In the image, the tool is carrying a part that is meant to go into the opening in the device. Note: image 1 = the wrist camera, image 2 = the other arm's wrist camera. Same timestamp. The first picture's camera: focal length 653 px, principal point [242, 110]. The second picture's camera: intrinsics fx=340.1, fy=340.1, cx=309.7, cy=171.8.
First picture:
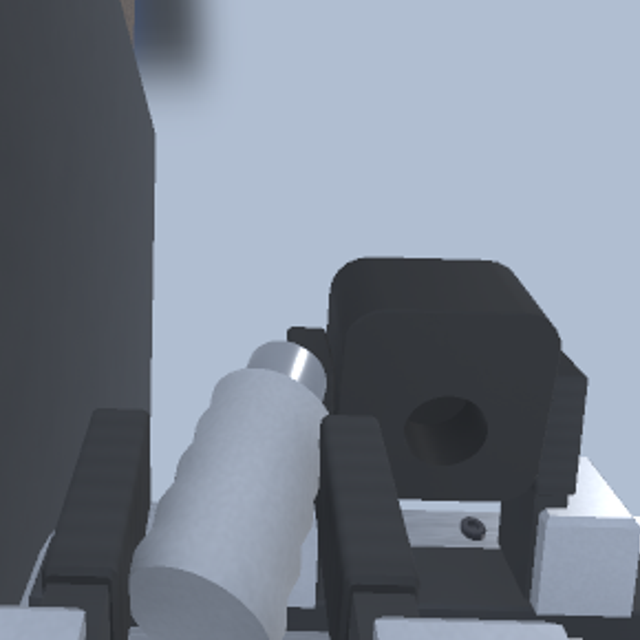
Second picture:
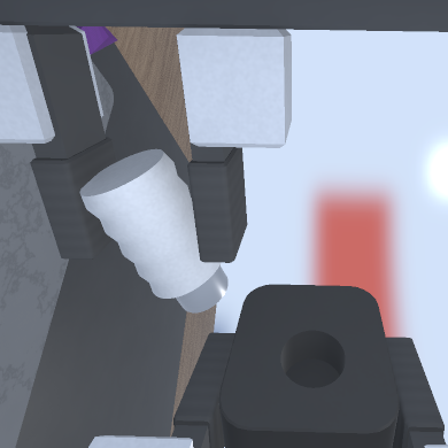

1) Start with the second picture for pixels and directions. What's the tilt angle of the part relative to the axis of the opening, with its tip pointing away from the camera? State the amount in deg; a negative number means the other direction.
3
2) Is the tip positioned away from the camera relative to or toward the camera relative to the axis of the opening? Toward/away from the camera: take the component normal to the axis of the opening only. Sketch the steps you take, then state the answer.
The second picture: tip at [206, 292], opening at [313, 356]
The first picture: tip at [288, 371], opening at [445, 431]
Let g be the gap along the axis, d the offset away from the second picture's camera, and s the offset to the right in the second picture
s ≈ -22.1 mm
In the second picture it looks 12.5 mm out along the axis: 0.63 g + 0.76 d + 0.17 s = 12.5
In the first picture it looks -13.3 mm out along the axis: 0.7 g - 0.7 d + 0.14 s = -13.3
Solving: g = 3.7 mm, d = 18.3 mm
=> away
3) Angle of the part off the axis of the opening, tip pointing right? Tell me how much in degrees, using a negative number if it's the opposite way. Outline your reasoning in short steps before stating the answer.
Tip at [206, 292]
30 mm back along its center line: [137, 191]
If it were straight, that would be at [190, 176]
The difference has a component of 53.4 px left
At about 5.36 px/mm, that's 53.4 / 5.36 = 10.0 mm
Its tail end leans asin(10.0 / 30) = 19° that way, so its tip points right
=> 19
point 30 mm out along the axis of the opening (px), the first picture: [522, 631]
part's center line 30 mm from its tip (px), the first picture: [213, 575]
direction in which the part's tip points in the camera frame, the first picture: [0.32, -0.37, 0.87]
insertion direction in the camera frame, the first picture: [0.01, -0.28, 0.96]
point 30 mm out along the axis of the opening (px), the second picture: [316, 230]
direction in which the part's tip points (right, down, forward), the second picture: [0.30, 0.83, 0.48]
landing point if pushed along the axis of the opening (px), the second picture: [207, 305]
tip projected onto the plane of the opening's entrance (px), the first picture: [287, 354]
